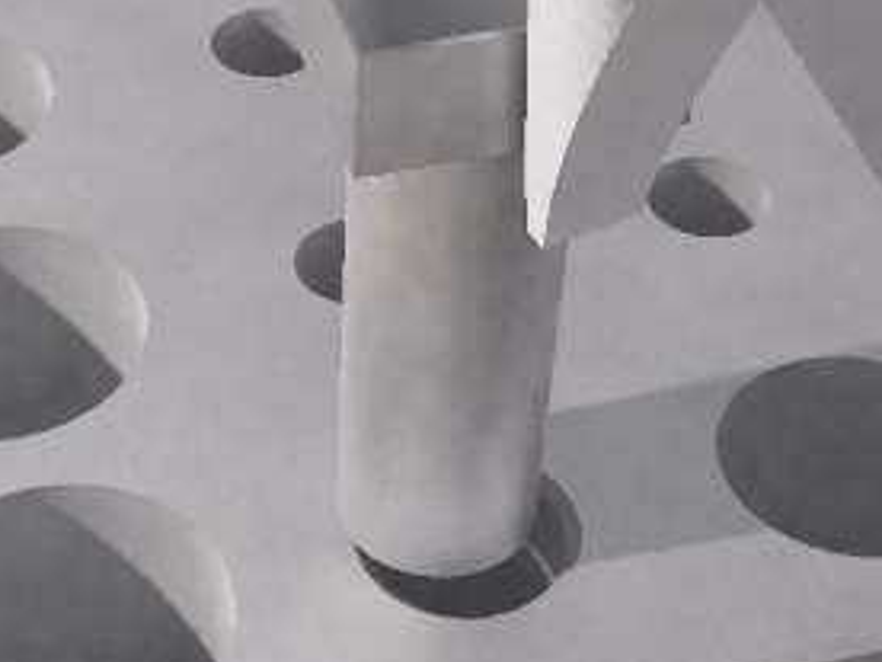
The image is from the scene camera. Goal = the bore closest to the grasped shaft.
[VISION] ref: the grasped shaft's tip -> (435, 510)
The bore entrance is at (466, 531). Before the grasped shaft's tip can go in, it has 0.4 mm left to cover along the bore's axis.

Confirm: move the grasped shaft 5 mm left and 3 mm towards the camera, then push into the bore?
Not yet. That move goes the wrong way. Shift the grasped shaft 5 mm right and 3 mm towards the camera. Then guide it straight in.
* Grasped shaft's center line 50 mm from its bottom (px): (455, 252)
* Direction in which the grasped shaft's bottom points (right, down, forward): [0.02, 0.68, 0.73]
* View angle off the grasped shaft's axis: 42°
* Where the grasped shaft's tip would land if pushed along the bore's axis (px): (435, 512)
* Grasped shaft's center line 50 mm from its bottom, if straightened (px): (448, 254)
